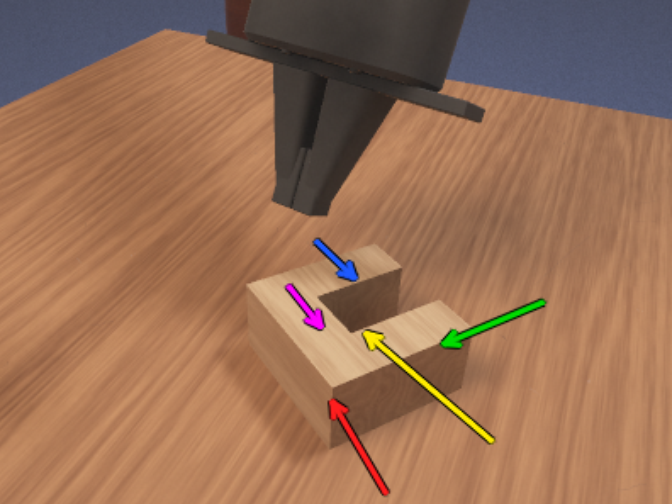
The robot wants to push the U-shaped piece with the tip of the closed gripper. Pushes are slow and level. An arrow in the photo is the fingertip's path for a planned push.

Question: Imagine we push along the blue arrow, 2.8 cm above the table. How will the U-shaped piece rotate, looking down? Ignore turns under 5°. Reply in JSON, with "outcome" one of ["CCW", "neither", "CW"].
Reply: {"outcome": "CW"}
